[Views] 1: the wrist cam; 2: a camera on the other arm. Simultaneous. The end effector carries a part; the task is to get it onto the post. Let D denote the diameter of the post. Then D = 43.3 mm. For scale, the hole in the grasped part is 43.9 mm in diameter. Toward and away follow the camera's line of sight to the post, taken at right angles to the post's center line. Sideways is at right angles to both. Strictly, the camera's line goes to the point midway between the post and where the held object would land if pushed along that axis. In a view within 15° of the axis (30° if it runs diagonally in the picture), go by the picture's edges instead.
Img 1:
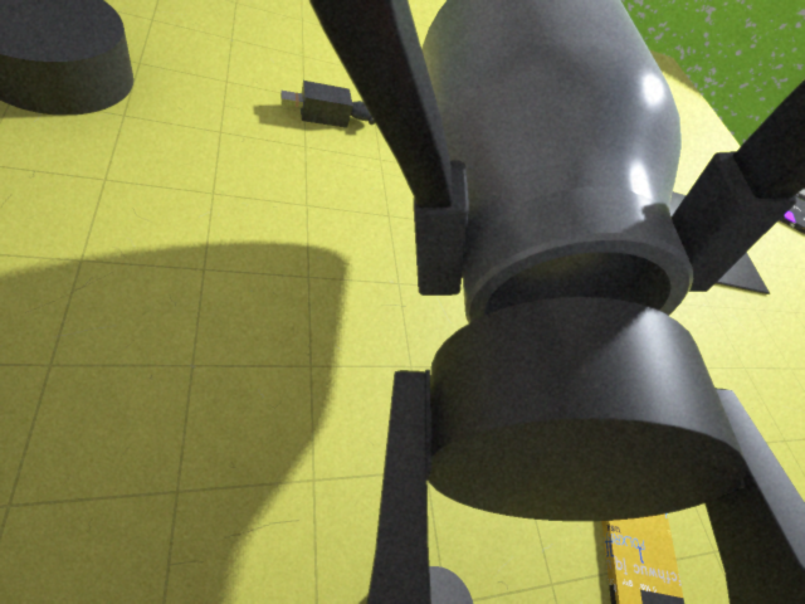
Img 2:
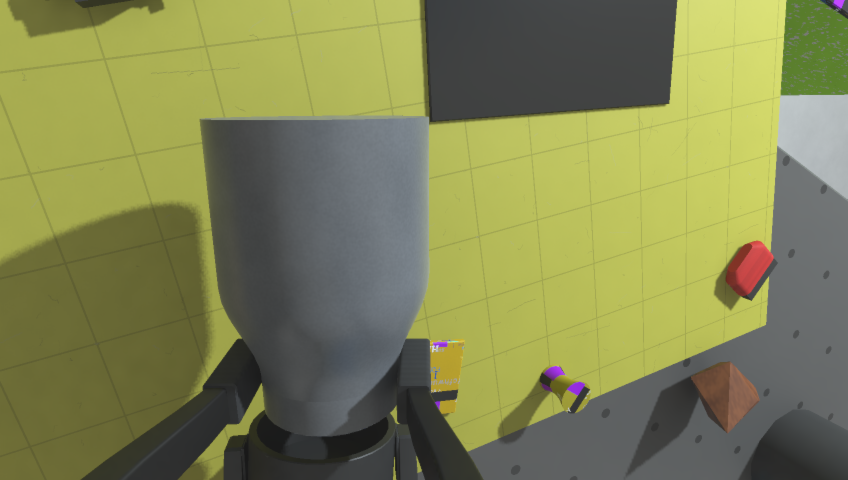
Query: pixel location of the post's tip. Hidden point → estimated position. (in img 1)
[572, 308]
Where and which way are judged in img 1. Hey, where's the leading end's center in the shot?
[554, 376]
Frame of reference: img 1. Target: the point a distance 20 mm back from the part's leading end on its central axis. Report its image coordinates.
[570, 481]
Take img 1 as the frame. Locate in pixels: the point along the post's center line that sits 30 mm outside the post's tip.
[608, 461]
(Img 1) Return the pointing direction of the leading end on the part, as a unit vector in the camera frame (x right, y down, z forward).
[0.09, -0.77, 0.64]
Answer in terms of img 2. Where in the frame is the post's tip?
[333, 397]
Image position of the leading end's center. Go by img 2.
[324, 423]
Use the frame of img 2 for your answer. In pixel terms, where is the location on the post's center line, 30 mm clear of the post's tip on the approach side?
[338, 476]
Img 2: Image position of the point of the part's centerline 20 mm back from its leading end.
[322, 478]
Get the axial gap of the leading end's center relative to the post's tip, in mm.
12.8 mm
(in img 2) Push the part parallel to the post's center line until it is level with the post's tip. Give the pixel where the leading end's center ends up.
[322, 390]
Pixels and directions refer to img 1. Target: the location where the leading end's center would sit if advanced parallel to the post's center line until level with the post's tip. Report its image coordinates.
[544, 320]
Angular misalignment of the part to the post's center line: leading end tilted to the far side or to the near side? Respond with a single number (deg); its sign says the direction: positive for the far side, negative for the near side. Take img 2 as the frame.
6
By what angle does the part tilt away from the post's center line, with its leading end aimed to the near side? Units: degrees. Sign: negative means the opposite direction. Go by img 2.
-6
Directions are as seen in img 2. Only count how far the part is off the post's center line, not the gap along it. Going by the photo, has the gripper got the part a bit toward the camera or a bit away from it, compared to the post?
A bit away from the camera, 5.6 mm.
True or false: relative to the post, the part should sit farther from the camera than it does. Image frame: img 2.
False
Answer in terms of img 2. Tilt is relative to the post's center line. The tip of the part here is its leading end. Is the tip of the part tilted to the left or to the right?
The tip is tilted to the right.
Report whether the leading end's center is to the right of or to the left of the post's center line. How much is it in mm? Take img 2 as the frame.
left, 3.6 mm
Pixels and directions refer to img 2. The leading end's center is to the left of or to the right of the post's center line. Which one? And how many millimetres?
left, 3.6 mm
